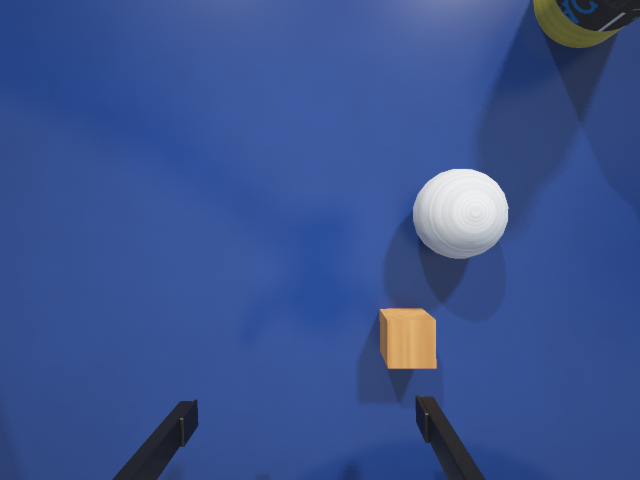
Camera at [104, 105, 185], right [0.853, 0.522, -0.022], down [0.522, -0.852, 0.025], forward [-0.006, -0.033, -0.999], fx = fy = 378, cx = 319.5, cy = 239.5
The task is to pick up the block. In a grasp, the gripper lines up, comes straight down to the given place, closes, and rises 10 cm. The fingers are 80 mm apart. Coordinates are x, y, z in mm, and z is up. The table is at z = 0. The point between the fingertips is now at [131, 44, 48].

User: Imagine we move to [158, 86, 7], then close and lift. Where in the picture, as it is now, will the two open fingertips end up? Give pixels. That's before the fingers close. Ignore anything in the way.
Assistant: [321, 327] and [491, 323]

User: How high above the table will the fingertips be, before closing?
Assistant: 7 mm

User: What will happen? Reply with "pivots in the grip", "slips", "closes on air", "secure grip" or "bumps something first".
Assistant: secure grip

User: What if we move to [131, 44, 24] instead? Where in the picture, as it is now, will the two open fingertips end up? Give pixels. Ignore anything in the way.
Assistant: [217, 385] and [402, 382]
